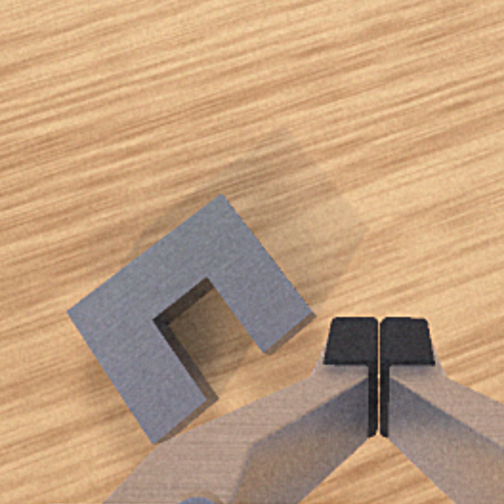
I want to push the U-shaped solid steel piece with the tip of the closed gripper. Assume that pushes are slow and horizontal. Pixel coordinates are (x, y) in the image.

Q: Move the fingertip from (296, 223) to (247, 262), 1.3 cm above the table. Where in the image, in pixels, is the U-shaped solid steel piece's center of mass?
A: (191, 307)

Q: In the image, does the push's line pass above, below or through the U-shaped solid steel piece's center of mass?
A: Through it

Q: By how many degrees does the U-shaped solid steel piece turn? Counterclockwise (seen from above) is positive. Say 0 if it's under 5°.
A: 0
